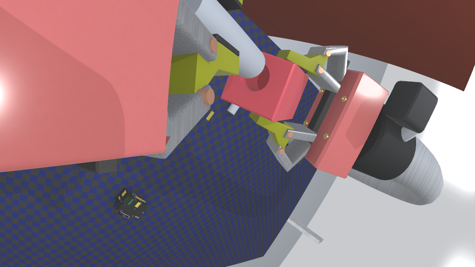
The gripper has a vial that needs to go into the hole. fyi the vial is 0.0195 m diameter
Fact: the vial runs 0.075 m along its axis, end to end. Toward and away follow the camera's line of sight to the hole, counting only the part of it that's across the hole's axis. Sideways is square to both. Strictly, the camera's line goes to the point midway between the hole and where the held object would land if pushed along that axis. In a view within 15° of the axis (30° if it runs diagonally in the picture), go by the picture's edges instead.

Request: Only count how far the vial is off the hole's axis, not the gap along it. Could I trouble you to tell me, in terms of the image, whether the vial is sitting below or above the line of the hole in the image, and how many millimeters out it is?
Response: Above, 6.1 mm

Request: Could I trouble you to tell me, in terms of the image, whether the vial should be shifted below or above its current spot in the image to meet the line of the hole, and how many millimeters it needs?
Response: Below, 6.1 mm

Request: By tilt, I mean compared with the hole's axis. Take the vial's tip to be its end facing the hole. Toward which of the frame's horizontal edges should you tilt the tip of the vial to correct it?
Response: Toward the top edge

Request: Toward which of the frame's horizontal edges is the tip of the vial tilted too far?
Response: Toward the bottom edge
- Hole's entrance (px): (254, 75)
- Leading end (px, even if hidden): (250, 63)
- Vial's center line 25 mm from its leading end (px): (234, 49)
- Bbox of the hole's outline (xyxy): [240, 60, 269, 91]
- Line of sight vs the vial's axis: 25°
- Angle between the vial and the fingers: 2°
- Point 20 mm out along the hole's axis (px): (242, 71)
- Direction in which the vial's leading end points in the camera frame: [0.36, 0.02, 0.93]
